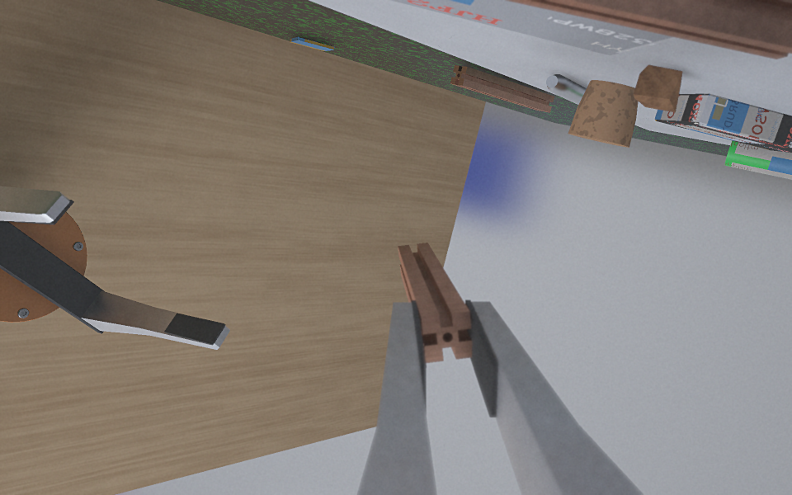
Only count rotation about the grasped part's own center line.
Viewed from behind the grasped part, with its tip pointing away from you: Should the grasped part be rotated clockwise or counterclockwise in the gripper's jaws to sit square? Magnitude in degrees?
clockwise, 5.8°
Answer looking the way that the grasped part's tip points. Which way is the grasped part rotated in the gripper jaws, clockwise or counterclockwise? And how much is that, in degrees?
counterclockwise, 5.8°
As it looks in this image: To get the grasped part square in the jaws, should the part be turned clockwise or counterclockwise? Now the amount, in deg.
clockwise, 5.8°
